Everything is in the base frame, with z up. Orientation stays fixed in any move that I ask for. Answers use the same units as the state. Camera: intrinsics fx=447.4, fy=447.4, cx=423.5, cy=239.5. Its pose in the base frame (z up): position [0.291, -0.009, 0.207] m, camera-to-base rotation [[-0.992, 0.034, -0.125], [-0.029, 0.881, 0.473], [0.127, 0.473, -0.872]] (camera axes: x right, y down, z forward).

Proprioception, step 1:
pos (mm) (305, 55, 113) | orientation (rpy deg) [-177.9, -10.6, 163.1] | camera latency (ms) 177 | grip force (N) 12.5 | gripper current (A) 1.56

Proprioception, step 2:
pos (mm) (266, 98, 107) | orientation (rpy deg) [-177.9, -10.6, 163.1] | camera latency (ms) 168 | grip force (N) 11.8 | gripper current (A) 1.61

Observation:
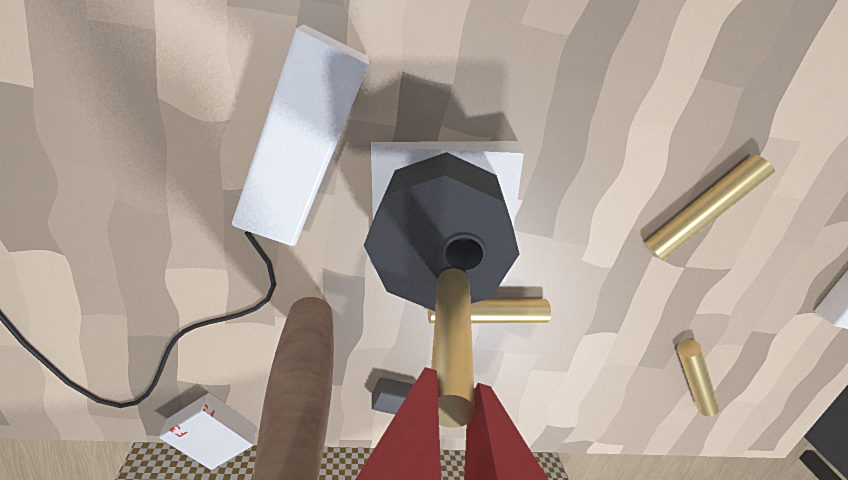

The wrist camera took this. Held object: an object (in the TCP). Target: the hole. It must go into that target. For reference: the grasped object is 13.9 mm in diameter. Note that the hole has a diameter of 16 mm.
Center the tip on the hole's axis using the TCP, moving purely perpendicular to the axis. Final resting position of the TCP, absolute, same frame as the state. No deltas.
(262, 86, 108)
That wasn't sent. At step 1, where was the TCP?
(305, 55, 113)
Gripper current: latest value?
1.61 A
